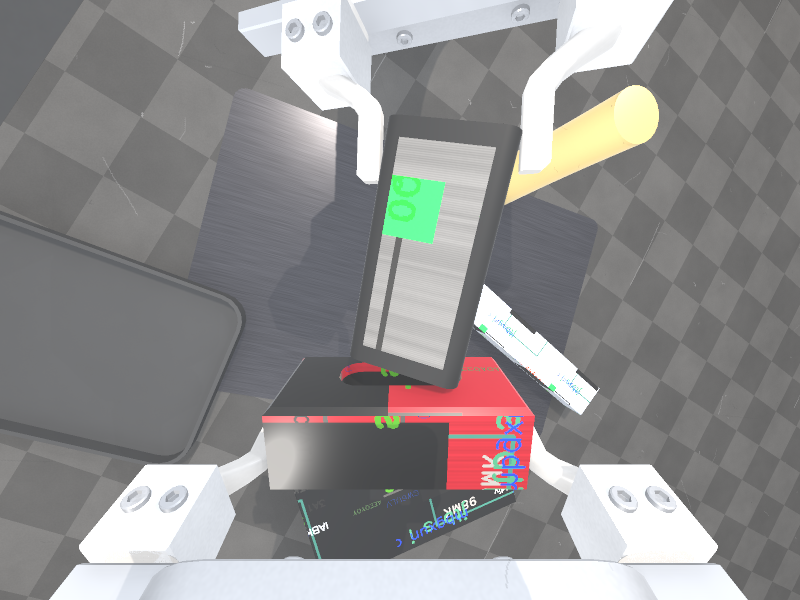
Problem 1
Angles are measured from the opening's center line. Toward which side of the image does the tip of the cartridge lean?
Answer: Left
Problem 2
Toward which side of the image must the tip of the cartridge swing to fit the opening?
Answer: Right
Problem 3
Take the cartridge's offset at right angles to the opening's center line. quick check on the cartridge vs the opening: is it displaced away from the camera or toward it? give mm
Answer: toward the camera, 6.4 mm
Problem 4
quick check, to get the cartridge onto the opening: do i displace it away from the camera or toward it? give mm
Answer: away from the camera, 6.4 mm
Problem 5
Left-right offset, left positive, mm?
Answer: -0.7 mm
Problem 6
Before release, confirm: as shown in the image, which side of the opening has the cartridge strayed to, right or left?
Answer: Right
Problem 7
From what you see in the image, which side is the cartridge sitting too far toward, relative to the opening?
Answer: The right
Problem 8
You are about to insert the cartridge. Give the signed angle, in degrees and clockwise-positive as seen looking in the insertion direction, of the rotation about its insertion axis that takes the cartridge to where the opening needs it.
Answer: -17°
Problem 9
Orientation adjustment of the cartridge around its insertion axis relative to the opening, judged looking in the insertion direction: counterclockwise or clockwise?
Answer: counterclockwise
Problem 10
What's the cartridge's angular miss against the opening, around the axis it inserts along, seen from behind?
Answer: 17 degrees clockwise
